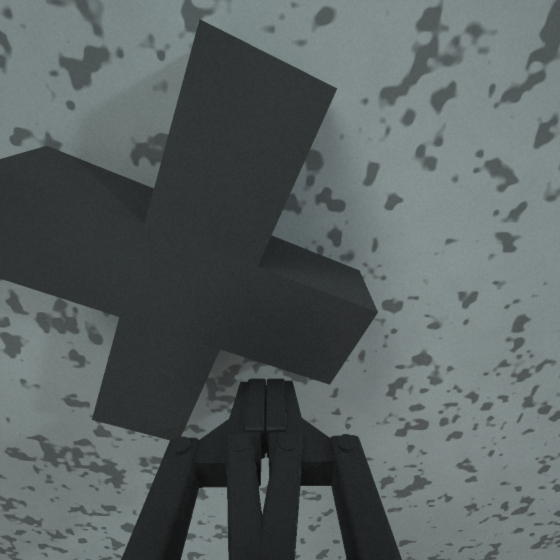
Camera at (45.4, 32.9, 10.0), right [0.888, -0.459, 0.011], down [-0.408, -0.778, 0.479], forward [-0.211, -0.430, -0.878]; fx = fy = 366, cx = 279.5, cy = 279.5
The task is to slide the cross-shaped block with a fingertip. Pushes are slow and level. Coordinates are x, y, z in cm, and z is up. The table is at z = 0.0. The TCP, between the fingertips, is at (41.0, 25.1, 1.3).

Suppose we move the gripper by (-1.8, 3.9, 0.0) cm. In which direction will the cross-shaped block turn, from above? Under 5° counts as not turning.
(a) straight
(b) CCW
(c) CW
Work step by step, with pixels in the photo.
The push goes from (266, 392) to (148, 328).
In the photo, it goes mostly left.
The center of mass is at (195, 271).
The push's line passes below the center of mass.
Pushing left, below the center of mass, turns it clockwise.
Answer: c
